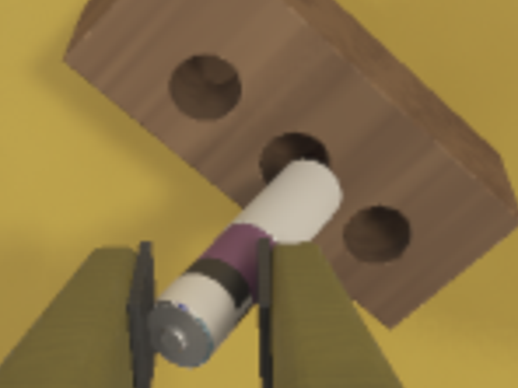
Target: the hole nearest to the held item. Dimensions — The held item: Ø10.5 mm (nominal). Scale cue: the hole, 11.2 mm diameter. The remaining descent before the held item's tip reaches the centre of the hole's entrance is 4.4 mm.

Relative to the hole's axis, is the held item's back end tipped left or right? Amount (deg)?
left, 25 deg

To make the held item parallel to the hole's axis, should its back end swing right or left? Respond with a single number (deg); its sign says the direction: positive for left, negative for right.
-25
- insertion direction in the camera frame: [0.04, -0.51, 0.86]
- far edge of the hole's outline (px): (295, 196)

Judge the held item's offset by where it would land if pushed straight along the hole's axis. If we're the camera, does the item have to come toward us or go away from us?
toward us
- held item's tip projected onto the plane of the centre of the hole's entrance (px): (310, 176)
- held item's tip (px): (311, 188)
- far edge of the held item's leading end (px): (312, 216)
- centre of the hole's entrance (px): (294, 165)
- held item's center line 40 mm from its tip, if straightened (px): (319, 333)
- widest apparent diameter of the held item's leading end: 63 px
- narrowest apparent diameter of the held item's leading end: 51 px

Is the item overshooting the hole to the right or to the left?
right

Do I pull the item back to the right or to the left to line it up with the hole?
left
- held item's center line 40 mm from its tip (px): (190, 320)
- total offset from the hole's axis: 3.3 mm
